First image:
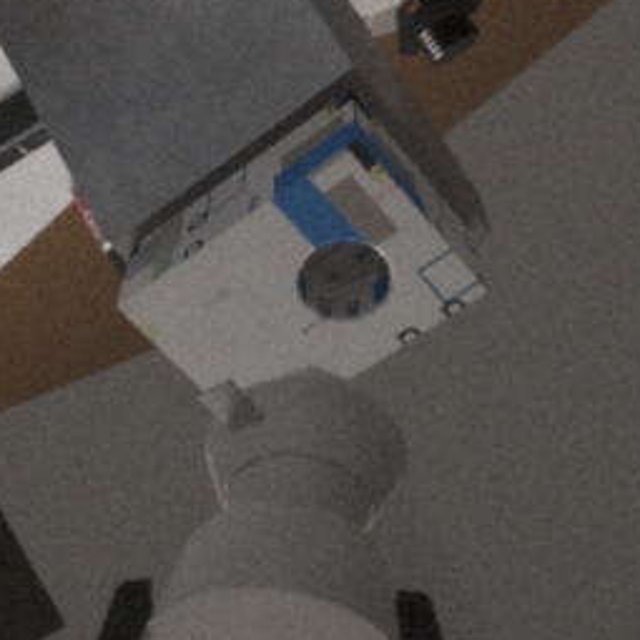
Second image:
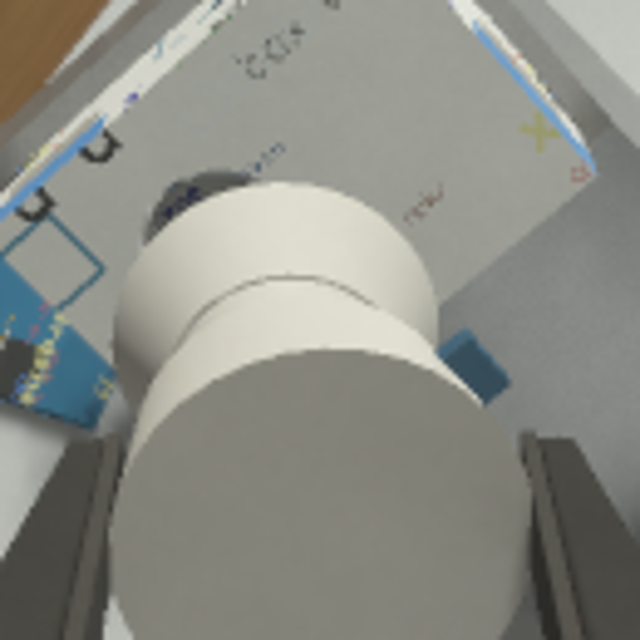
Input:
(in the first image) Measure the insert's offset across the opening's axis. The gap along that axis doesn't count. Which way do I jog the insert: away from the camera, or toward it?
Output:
toward
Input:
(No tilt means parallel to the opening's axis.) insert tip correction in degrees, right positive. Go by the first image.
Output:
-6
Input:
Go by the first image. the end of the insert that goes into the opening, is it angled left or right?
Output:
right
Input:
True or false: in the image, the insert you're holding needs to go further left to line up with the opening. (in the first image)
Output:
False
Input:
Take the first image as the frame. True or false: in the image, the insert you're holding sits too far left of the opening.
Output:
True
